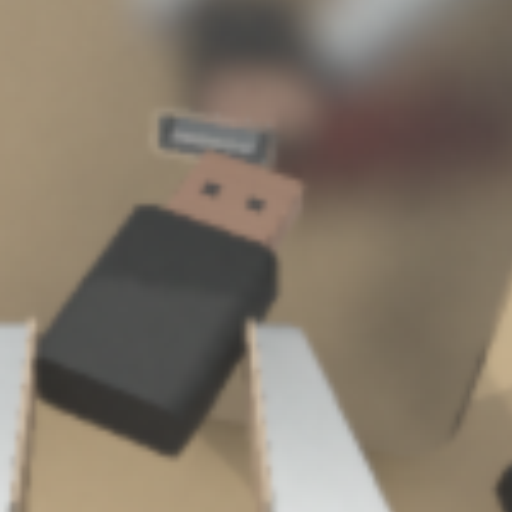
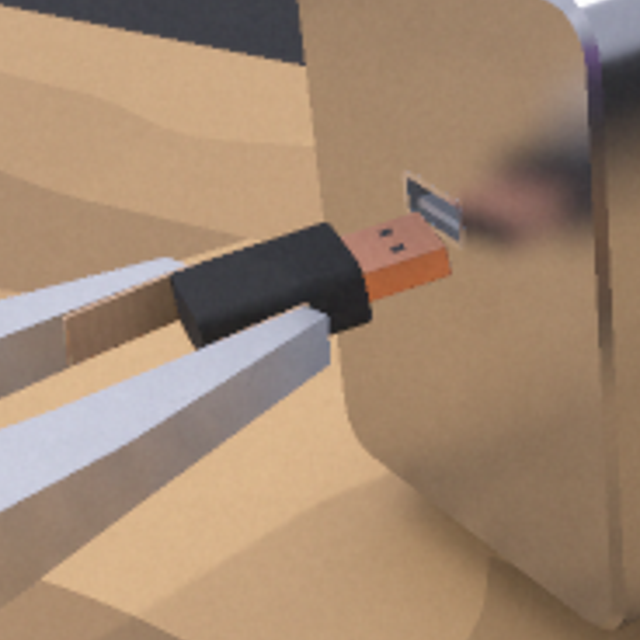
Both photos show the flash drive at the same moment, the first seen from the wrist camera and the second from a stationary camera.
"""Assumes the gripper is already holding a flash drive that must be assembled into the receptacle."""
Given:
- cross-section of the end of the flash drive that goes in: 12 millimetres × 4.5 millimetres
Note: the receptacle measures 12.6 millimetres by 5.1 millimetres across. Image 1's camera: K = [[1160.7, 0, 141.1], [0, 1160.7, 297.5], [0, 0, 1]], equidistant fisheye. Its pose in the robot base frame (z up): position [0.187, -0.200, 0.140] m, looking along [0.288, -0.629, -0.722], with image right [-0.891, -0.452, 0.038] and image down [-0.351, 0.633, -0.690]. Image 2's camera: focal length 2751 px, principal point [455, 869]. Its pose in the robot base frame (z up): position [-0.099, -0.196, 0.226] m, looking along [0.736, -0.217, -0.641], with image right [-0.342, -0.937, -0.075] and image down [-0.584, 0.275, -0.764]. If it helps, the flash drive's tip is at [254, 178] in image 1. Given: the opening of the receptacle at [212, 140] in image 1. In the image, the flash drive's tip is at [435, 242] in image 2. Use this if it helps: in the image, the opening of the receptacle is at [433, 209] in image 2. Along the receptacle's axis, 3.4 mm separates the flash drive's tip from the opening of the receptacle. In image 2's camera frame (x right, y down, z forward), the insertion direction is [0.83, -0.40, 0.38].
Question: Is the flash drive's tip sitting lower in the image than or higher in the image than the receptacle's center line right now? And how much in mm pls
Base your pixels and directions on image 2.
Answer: Lower, 4.2 mm

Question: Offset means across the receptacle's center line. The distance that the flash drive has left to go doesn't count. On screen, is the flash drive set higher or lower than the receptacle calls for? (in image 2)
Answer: lower

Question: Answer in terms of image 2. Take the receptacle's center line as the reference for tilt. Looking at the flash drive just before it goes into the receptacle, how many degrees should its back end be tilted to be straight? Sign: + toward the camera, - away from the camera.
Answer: +15°

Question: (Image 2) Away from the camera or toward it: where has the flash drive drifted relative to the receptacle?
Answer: Toward it
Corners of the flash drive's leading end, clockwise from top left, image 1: [206, 148], [304, 181], [302, 209], [206, 176]
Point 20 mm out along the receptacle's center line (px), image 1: [175, 258]
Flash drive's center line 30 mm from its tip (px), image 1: [126, 373]
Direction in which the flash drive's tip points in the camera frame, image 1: [0.47, -0.69, 0.55]
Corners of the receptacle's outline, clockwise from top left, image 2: [406, 176], [457, 208], [460, 243], [409, 210]
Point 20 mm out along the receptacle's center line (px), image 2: [305, 256]
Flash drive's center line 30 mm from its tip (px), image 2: [221, 313]
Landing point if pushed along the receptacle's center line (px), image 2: [456, 234]
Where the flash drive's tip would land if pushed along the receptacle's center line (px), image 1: [259, 160]

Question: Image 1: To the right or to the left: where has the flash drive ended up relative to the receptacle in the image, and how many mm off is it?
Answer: To the right, 5.7 mm

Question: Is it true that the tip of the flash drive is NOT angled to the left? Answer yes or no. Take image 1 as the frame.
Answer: yes

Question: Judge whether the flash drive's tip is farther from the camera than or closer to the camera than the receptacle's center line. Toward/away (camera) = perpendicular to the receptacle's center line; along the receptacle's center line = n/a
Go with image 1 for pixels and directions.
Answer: Farther
